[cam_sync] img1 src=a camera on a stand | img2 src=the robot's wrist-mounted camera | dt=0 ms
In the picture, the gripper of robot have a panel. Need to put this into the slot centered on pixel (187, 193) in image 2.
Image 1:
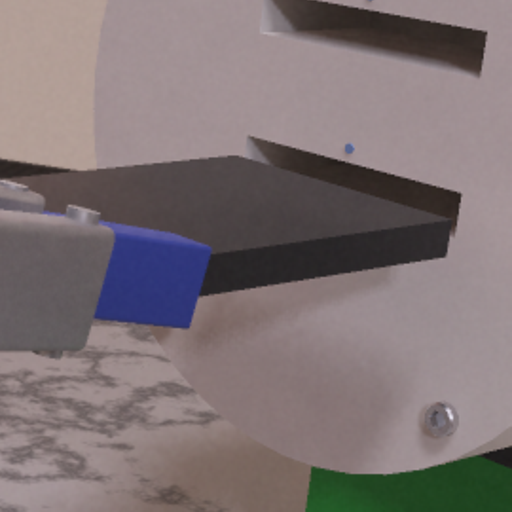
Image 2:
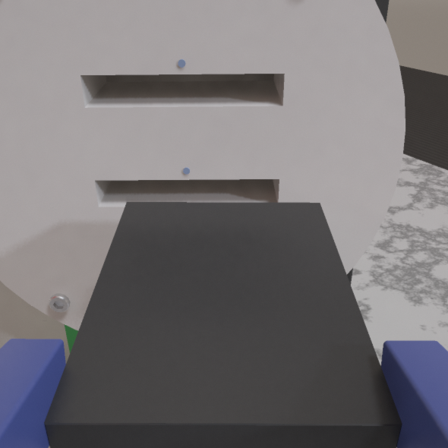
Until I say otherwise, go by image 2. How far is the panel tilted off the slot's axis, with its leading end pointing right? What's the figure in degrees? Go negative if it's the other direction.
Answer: 0
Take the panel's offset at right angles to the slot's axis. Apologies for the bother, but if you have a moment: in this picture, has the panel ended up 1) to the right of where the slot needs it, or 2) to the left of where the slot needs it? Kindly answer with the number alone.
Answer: 1
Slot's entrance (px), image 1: (345, 183)
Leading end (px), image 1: (336, 203)
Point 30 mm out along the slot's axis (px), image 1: (236, 196)
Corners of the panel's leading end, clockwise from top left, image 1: (237, 154), (453, 219), (447, 257), (232, 188)
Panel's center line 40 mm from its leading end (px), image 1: (180, 223)
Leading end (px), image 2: (223, 213)
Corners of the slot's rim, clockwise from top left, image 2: (94, 180), (279, 179), (278, 205), (98, 207)
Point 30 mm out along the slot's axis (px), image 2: (181, 238)
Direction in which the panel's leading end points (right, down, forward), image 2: [0.00, -0.53, 0.85]
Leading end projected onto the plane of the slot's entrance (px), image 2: (223, 193)
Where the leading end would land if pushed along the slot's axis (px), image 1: (387, 196)
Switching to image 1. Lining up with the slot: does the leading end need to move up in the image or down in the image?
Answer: Up
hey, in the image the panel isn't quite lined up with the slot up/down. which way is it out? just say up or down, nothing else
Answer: down
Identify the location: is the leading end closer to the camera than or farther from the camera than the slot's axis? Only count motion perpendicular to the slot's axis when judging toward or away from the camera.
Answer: Closer
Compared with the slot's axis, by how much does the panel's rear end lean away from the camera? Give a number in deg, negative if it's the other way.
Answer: 0
